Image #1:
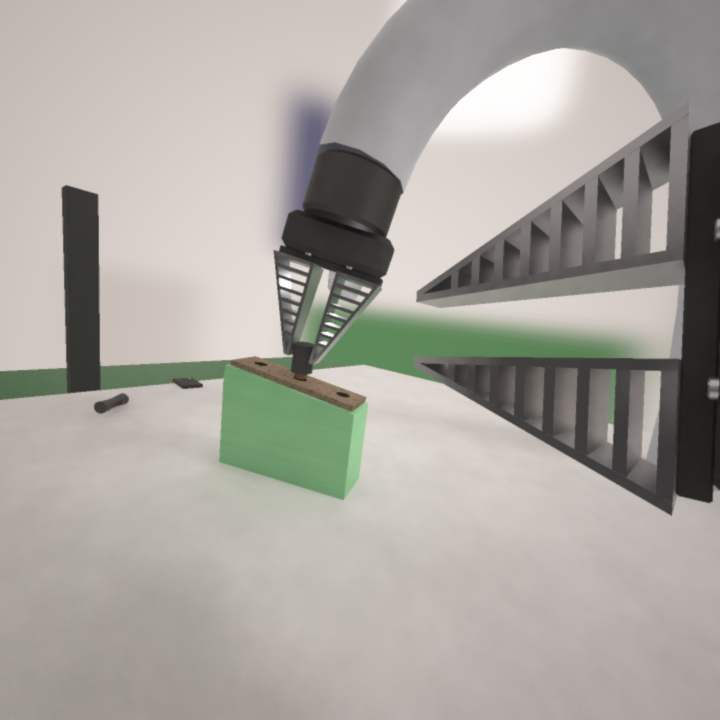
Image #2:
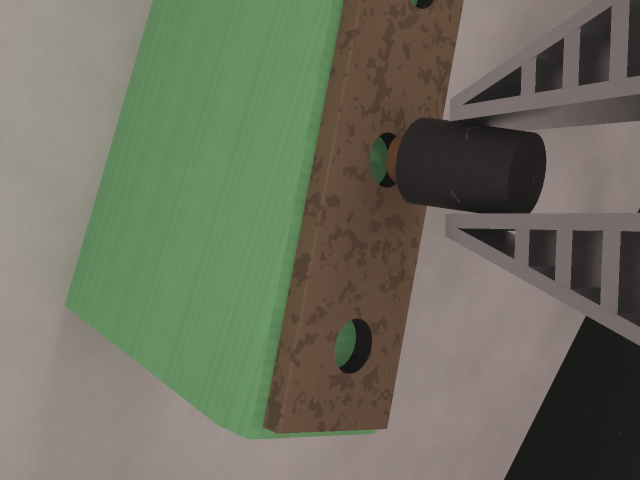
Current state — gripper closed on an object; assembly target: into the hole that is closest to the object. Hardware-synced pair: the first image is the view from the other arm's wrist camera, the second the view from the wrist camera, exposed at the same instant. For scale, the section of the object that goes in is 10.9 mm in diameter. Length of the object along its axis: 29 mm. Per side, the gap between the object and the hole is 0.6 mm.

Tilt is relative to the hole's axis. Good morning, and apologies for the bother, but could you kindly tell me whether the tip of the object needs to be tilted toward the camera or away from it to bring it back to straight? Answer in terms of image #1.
Toward
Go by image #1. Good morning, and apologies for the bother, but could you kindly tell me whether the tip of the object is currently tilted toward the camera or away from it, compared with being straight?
Away
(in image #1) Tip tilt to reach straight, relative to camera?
3° toward the camera.
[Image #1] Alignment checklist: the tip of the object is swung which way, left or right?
right
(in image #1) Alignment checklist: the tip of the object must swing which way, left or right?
left
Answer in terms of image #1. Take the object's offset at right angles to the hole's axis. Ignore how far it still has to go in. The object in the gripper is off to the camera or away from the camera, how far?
To the camera, 1.7 mm.
